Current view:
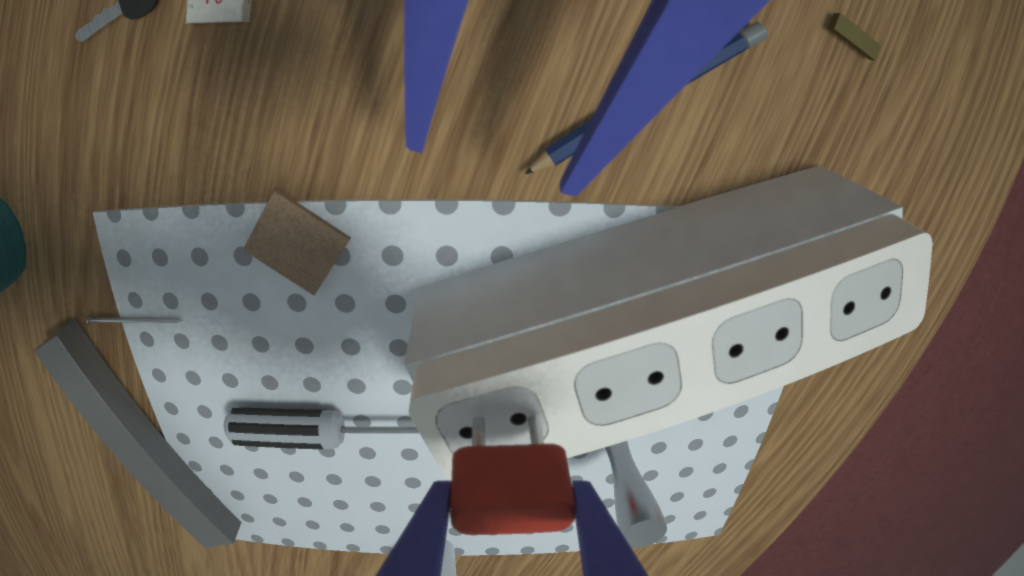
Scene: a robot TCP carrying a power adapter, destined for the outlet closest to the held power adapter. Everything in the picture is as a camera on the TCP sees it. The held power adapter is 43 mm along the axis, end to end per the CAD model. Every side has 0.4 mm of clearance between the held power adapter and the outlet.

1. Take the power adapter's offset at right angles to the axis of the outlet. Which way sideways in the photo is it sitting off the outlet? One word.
right
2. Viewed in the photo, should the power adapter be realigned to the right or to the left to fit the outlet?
Left
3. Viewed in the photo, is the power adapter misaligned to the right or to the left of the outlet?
Right
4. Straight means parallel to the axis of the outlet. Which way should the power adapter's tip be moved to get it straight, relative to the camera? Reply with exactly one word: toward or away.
away
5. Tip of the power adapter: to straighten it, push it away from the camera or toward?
Away
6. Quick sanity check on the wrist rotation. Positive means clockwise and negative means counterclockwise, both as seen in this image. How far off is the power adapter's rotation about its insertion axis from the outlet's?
17.5°
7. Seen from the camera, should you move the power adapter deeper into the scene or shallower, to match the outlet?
Deeper
